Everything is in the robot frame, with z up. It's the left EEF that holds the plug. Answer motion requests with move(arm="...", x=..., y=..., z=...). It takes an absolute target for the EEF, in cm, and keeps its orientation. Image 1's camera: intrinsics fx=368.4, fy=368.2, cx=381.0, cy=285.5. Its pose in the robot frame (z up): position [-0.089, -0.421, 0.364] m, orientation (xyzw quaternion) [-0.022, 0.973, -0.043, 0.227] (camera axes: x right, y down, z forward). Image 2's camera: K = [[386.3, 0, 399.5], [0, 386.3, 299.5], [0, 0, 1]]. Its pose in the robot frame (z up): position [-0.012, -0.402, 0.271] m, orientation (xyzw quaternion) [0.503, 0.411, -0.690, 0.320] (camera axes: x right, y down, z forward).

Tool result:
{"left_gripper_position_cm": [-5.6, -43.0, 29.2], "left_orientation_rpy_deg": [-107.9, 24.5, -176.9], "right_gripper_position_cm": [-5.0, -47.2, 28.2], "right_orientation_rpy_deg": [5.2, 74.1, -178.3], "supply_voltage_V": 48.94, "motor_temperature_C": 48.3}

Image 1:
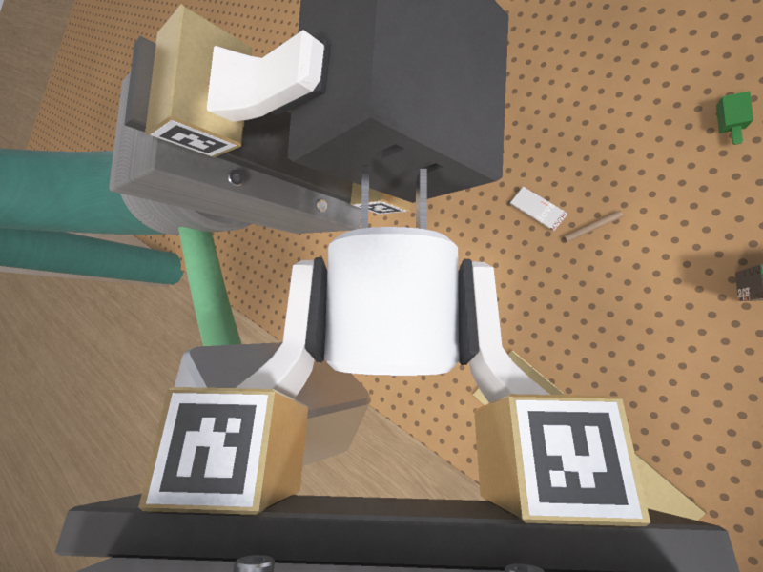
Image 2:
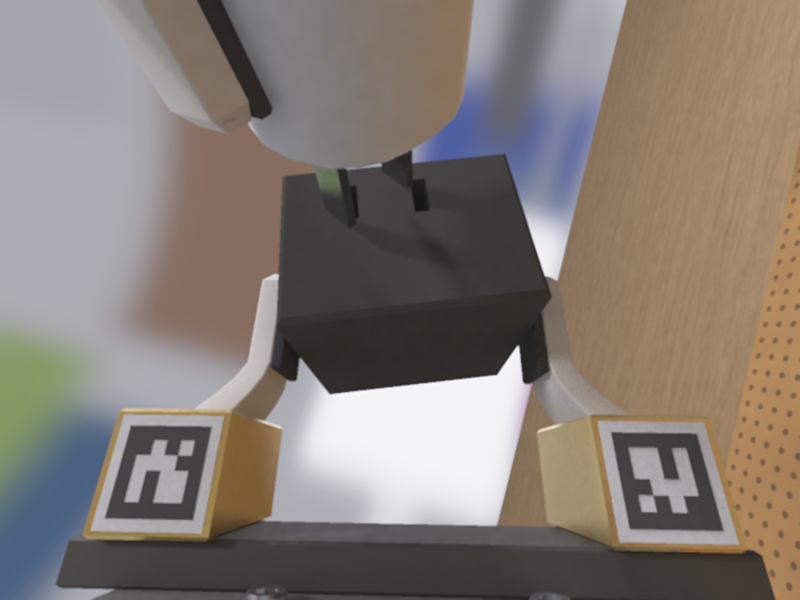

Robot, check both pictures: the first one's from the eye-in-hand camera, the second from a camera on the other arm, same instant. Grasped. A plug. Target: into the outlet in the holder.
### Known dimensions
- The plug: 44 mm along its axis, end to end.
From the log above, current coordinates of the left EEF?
[-5.6, -43.0, 29.2]
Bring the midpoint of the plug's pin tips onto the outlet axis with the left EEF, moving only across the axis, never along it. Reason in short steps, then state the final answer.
Now at [-5.6, -43.0, 29.2]
Move by [-0.3, 0.0, -0.2]
x: -5.6 - 0.3 = -5.9
y: -43.0 + 0.0 = -43.0
z: 29.2 - 0.2 = 29.0
Answer: move(arm="left", x=-5.9, y=-43.0, z=29.0)
